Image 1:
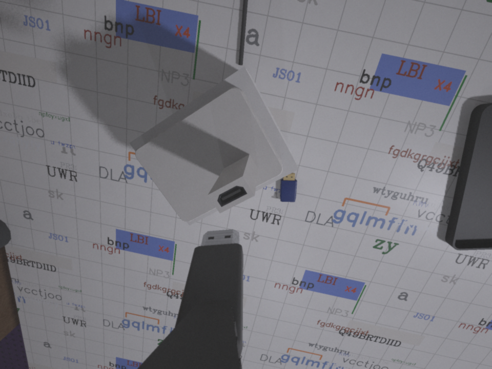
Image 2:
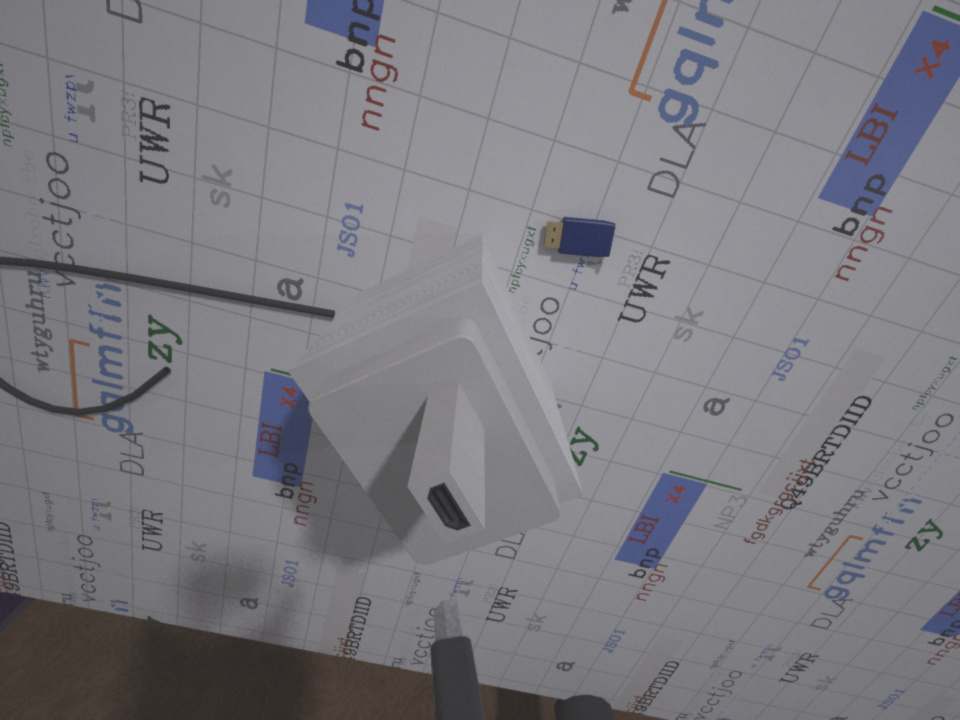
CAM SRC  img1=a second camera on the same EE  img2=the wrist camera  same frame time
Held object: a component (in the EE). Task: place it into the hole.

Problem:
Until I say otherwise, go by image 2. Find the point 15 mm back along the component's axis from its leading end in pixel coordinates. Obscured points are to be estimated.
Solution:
(455, 703)

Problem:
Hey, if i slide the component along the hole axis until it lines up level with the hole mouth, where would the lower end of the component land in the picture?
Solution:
(455, 506)

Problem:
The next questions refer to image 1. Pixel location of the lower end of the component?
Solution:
(221, 234)

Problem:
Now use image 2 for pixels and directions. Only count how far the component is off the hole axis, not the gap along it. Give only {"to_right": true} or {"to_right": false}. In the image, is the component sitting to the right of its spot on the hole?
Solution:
{"to_right": true}

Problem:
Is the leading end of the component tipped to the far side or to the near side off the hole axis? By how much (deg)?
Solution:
far side, 5 degrees

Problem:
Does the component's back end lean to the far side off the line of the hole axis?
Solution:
no

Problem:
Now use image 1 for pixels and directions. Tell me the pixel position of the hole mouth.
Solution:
(230, 195)

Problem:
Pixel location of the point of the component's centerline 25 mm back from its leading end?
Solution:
(214, 291)

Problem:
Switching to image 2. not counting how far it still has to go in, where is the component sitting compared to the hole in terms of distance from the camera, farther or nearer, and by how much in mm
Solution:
nearer, 1.0 mm

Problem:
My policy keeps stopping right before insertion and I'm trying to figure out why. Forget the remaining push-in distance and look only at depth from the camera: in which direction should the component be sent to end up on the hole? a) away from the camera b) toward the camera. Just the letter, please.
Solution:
a

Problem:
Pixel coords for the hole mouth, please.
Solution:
(447, 508)

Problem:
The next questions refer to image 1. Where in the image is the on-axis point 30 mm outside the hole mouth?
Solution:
(220, 224)

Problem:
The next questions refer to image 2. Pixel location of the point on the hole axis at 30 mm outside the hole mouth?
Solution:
(436, 610)

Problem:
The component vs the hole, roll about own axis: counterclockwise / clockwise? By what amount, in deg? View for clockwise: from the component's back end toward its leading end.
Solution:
clockwise, 25 degrees

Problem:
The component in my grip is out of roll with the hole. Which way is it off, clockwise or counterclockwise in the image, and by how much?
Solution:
Clockwise, by 25°.

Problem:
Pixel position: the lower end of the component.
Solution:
(446, 626)

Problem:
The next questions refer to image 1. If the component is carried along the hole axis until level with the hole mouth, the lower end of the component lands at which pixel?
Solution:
(232, 199)

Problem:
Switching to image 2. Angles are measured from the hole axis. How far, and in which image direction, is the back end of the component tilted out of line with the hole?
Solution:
10° to the right

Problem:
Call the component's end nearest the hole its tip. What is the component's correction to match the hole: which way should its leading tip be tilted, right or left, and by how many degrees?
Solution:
Right, 10 degrees

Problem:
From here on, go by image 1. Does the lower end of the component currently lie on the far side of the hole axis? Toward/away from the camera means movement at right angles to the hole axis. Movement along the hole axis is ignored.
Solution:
yes

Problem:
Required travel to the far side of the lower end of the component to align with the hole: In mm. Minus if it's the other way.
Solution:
-1.7
